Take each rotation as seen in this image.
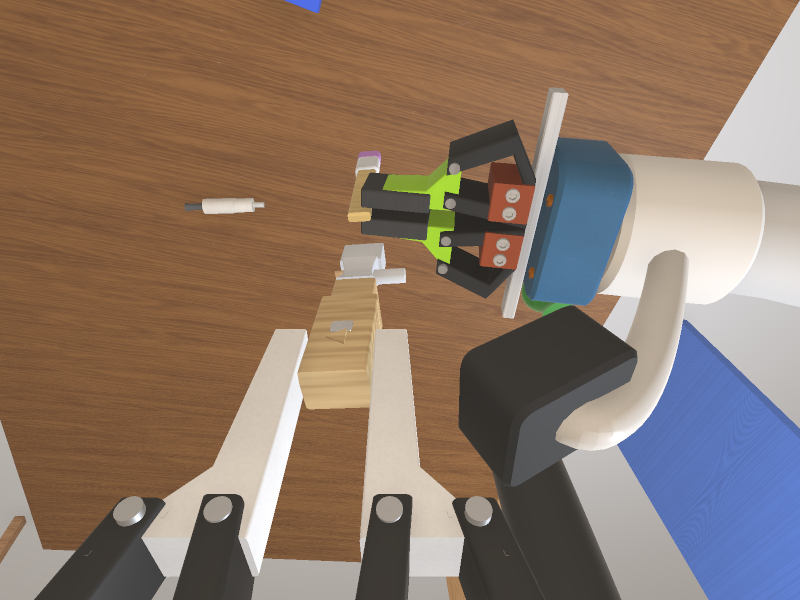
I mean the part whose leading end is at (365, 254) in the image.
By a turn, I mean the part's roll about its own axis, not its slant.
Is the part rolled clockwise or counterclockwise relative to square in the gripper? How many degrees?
counterclockwise, 5°
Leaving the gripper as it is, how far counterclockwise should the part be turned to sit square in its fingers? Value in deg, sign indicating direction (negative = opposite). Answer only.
-5
